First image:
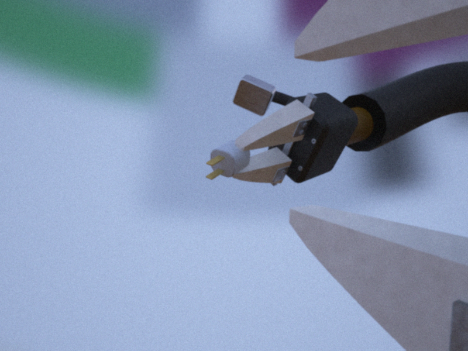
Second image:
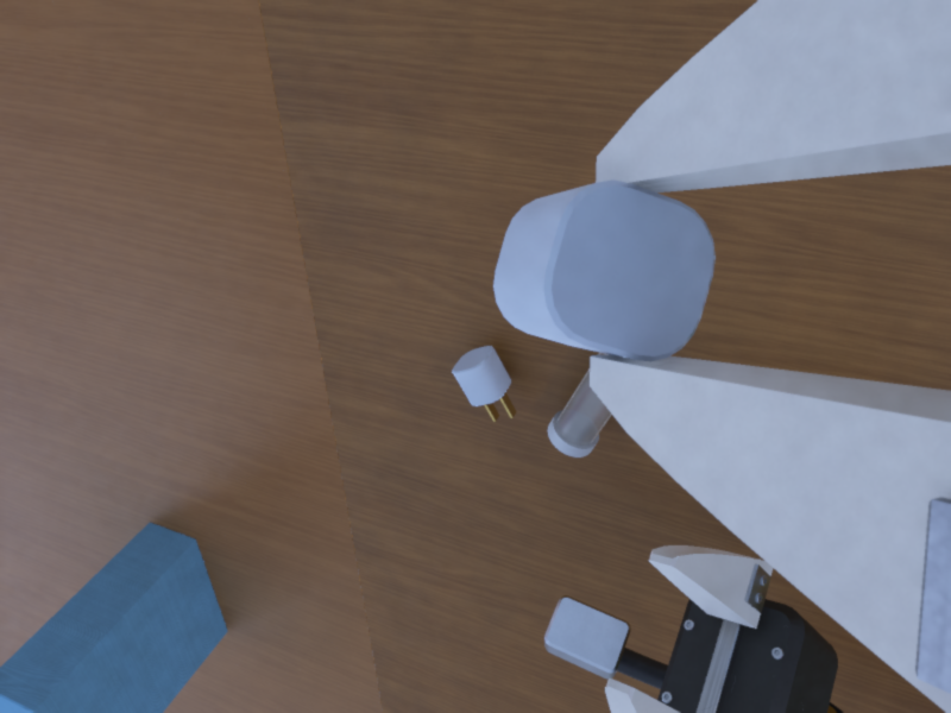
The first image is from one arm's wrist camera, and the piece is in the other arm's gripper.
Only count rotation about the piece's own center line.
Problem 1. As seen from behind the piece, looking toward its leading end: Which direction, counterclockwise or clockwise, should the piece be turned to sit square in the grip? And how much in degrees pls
counterclockwise, 16 degrees
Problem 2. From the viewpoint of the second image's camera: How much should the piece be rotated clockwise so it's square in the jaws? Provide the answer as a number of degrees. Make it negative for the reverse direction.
-16
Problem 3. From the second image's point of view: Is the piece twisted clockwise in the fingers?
yes
